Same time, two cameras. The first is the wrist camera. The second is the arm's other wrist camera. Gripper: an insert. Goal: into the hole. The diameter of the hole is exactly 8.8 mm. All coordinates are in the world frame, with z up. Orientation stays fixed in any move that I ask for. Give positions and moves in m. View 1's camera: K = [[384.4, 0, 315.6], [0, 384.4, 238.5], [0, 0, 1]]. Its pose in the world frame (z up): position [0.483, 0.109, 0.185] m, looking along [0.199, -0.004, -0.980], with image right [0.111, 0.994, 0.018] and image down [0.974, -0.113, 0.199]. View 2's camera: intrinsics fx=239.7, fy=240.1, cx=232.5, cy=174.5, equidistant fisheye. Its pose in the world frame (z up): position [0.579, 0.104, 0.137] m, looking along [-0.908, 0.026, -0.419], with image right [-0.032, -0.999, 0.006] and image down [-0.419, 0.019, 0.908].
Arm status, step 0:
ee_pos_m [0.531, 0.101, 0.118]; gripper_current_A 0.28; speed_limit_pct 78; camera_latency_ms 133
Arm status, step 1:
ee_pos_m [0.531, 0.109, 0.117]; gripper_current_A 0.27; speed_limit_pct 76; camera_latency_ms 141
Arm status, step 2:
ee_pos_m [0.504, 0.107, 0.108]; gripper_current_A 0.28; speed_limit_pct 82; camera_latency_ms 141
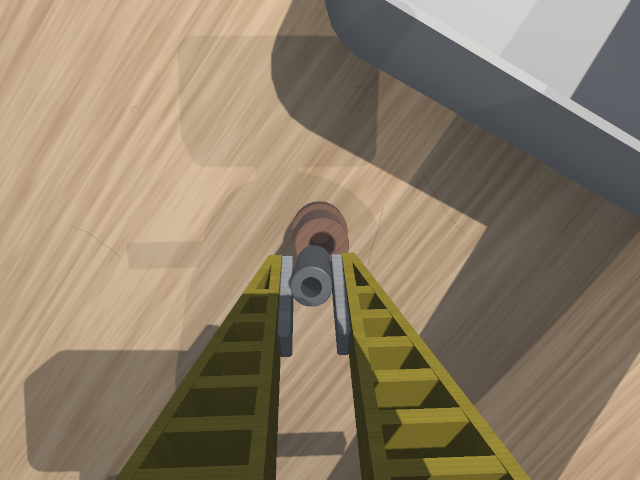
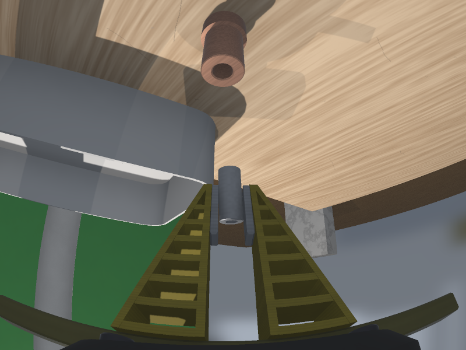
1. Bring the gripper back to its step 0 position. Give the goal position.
[0.531, 0.101, 0.118]

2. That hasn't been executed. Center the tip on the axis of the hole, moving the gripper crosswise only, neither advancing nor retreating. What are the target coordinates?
[0.510, 0.110, 0.108]
